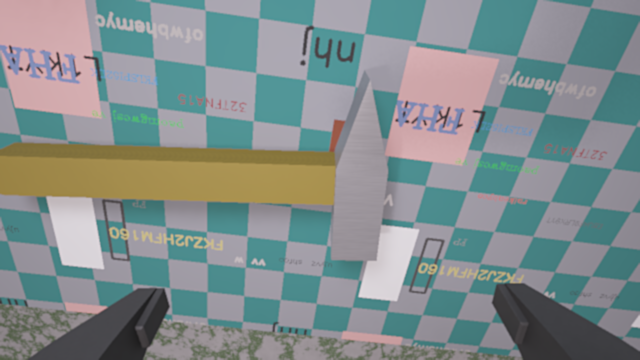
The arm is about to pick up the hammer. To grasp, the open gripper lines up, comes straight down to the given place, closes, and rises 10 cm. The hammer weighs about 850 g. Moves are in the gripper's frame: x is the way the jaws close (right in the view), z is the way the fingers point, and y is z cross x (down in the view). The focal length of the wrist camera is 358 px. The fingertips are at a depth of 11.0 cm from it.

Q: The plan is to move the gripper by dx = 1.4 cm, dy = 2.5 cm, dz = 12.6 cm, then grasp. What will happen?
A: A finger hits the hammer on the way in.
